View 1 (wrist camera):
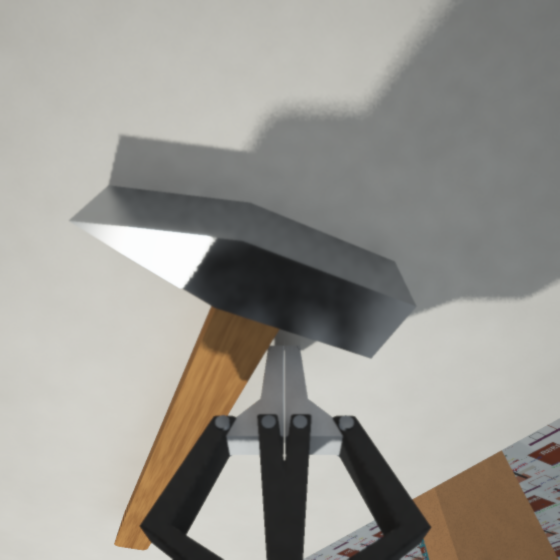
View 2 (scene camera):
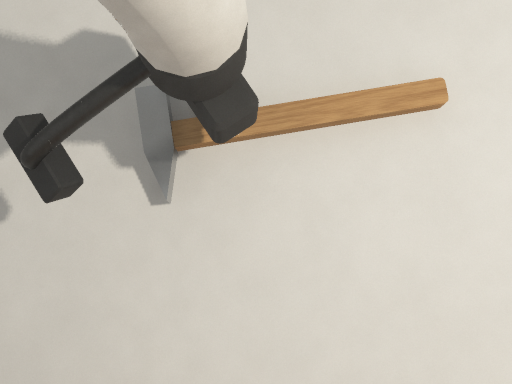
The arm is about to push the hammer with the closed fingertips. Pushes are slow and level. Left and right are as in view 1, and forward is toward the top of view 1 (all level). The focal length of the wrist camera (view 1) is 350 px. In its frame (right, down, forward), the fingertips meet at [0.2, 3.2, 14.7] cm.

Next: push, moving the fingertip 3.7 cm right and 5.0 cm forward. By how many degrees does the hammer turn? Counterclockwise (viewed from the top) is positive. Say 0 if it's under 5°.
33

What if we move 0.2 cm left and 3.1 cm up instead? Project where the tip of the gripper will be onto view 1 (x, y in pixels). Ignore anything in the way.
[277, 423]

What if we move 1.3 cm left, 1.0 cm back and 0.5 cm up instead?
[253, 380]

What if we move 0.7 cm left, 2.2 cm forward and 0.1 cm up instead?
[267, 319]

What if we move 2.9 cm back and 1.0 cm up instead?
[283, 417]

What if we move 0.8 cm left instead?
[264, 355]
